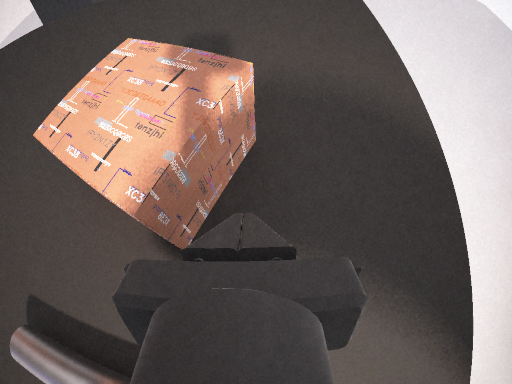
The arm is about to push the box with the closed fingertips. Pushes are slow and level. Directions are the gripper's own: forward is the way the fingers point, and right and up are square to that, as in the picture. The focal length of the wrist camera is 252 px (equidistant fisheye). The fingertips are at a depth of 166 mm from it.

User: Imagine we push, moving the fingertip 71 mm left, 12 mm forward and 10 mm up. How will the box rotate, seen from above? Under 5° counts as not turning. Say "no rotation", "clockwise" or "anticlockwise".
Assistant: clockwise

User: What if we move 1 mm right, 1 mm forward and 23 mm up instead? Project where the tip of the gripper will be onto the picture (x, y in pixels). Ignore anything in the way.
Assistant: [244, 188]

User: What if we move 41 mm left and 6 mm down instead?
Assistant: [185, 228]
